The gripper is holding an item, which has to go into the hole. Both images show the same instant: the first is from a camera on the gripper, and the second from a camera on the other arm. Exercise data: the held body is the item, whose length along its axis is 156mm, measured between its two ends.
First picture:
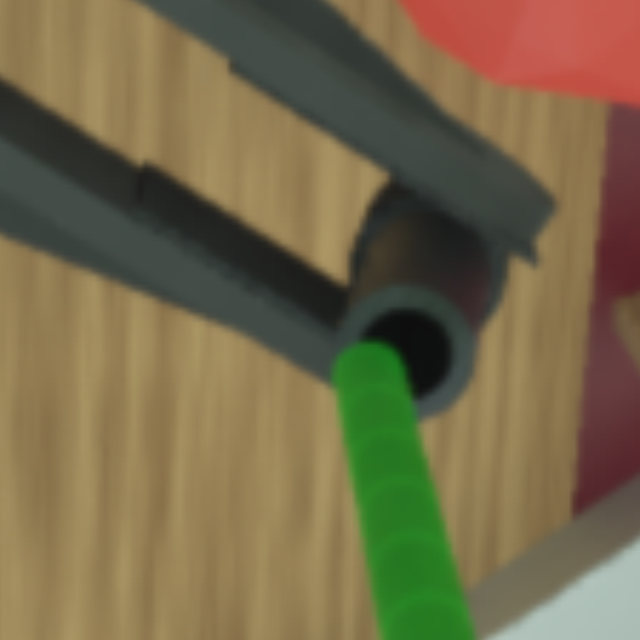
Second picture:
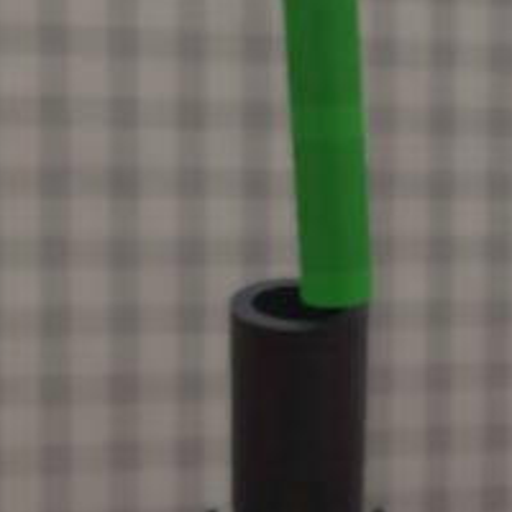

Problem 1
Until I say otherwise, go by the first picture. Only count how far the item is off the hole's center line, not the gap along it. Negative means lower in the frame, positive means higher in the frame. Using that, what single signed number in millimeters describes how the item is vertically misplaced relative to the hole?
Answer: -1.6 mm
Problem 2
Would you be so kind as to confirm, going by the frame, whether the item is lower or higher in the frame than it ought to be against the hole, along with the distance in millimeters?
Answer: Lower, 1.6 mm
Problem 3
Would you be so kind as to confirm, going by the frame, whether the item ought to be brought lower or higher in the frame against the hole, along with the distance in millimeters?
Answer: Higher, 1.6 mm
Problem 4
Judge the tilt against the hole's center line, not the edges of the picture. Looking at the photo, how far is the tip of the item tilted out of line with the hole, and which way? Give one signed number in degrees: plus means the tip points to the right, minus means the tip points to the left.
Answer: -7°
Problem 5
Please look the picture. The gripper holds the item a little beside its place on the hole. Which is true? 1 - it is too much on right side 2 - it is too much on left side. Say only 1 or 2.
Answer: 2
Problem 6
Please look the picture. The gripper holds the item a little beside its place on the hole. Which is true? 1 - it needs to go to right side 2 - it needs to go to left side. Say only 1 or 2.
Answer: 1
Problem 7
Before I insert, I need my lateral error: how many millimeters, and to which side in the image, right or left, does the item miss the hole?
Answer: 3.0 mm, left
